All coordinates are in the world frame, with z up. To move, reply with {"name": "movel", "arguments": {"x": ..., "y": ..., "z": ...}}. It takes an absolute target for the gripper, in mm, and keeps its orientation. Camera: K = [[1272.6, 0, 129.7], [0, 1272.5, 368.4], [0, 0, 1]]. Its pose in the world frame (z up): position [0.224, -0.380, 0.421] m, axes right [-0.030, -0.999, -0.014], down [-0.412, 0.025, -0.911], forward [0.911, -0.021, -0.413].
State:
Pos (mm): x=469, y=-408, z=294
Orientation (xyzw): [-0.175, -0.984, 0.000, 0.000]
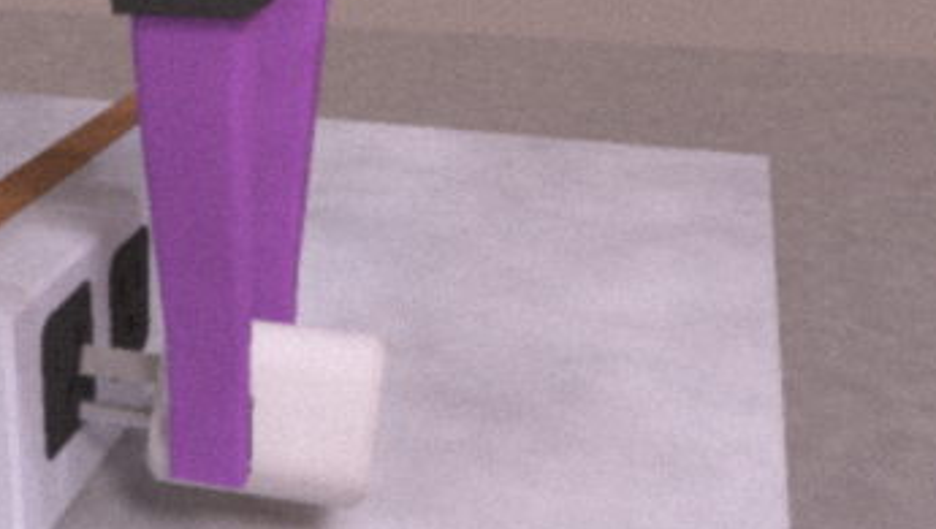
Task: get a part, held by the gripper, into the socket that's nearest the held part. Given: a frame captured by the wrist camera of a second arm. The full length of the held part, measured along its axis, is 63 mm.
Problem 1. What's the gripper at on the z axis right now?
294 mm

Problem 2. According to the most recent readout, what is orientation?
[-0.175, -0.984, 0.000, 0.000]

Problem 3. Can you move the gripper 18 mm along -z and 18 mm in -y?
{"name": "movel", "arguments": {"x": 469, "y": -426, "z": 276}}
